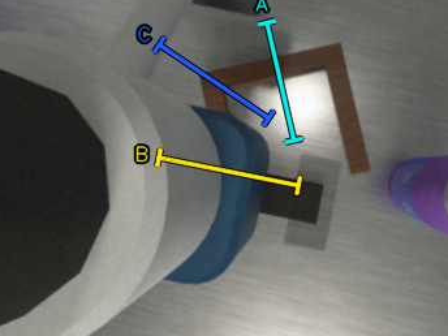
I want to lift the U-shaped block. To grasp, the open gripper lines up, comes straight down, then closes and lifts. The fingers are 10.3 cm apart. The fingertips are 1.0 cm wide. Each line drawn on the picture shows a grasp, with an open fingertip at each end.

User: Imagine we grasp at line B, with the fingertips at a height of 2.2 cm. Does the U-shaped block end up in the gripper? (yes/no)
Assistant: no
